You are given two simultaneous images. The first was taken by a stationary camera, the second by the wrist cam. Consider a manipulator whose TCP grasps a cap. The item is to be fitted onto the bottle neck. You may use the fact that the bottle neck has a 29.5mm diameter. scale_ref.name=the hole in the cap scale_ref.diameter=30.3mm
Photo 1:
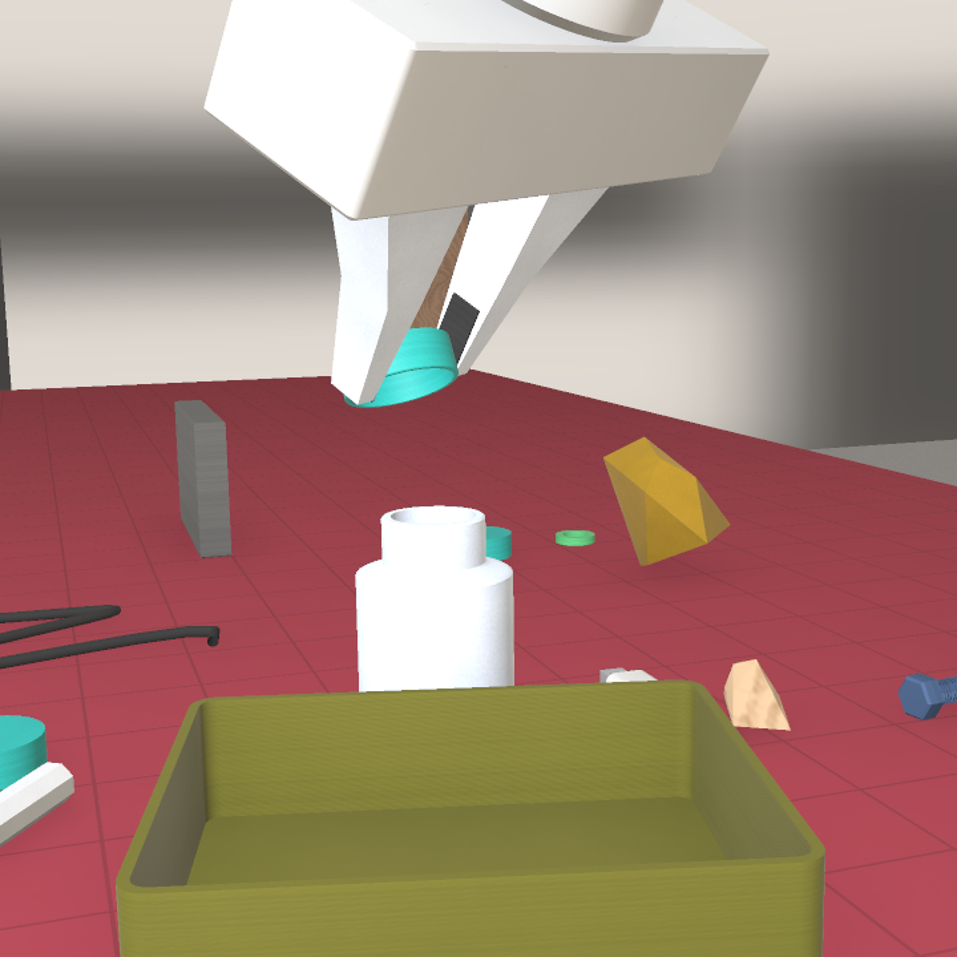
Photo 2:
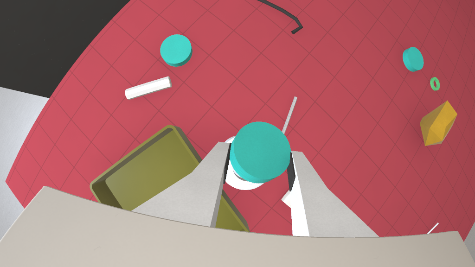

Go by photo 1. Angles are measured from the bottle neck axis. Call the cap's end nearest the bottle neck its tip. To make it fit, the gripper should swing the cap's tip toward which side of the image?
Left
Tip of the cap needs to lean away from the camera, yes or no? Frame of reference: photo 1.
Yes
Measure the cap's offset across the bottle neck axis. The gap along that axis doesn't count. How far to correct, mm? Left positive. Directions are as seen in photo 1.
-7.9 mm
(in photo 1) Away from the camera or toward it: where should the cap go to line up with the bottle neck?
Toward it
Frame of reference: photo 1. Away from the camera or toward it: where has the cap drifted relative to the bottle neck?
Away from it
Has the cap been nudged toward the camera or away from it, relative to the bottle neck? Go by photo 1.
Away from it
